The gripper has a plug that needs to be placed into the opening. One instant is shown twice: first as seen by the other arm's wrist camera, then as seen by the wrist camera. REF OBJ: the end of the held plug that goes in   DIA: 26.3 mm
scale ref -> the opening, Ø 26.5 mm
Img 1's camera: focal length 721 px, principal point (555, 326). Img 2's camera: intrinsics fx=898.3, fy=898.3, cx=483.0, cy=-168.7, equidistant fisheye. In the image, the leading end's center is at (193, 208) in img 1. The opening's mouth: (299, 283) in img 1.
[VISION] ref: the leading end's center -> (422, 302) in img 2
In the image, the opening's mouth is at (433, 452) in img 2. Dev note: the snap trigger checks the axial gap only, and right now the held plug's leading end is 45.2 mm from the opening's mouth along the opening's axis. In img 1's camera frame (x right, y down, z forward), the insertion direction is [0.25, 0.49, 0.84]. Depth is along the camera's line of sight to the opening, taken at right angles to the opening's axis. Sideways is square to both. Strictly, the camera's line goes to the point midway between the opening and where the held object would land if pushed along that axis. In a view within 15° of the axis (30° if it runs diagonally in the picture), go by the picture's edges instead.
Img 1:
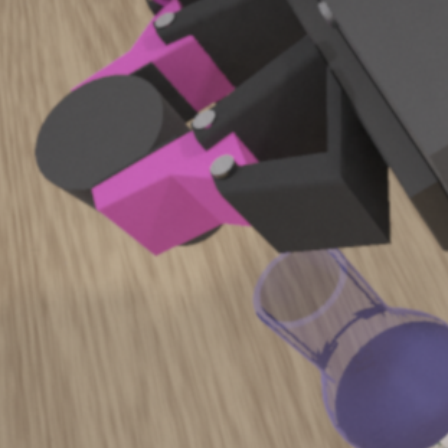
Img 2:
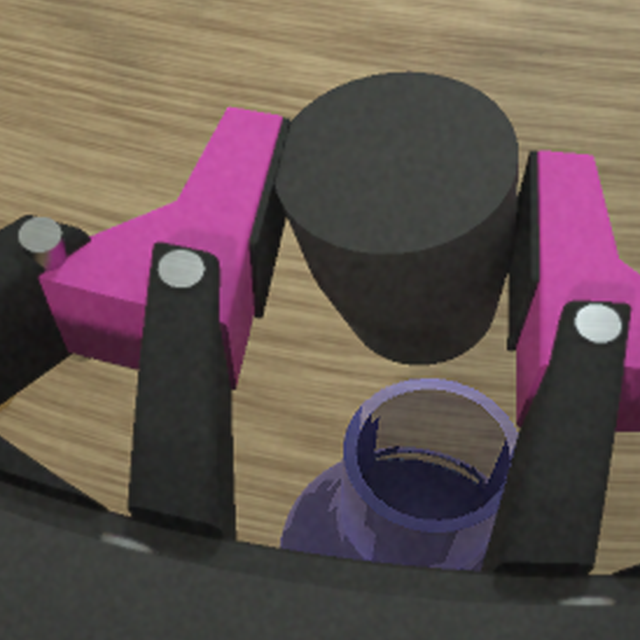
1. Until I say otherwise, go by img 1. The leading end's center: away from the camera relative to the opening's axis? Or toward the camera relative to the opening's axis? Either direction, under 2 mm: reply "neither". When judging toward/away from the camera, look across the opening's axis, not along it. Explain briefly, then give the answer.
Img 1: leading end at (193, 208), opening at (299, 283)
Img 2: leading end at (422, 302), opening at (433, 452)
Let g be the gap along the axis, d the offset away from img 1's camera, and s the offset downward in img 1
s ≈ 5.2 mm
In img 1 it looks 29.7 mm out along the axis: 0.73 g + 0.68 d - 0.01 s = 29.7
In img 2 it looks -6.7 mm across the axis (right is positive): 0.9 d - 0.43 s = -6.7
Solving: g = 45.4 mm, d = -5.0 mm
So: toward
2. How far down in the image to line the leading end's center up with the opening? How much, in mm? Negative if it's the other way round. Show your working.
Leading end at (193, 208), opening at (299, 283)
Gap along the axis ≈ 45.2 mm
Pushed straight in, it lands at (295, 303)
Its miss has a component of 17.8 px down in the image
Scale that way ≈ 3.43 px/mm
Offset = 17.8 / 3.43 = 5.2 mm
So: -5.2
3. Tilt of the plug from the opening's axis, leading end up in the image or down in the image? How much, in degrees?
up, 2 degrees
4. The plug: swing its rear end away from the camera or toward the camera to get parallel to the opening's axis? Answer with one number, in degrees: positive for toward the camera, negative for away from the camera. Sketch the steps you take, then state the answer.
If it were straight, the plug would be seen about 56° from end-on
It's seen about 45° from end-on
Its rear end leans 56 - 45 = 11° toward the camera, so its leading end points away from the camera
So: -11
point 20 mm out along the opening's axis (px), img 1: (260, 245)
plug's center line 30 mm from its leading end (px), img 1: (104, 135)
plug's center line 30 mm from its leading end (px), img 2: (396, 164)
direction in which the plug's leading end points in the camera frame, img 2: [0.05, 0.88, 0.47]
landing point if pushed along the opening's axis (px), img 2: (399, 431)
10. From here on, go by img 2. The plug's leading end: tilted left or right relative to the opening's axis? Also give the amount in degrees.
right, 11 degrees
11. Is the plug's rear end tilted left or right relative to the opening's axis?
left
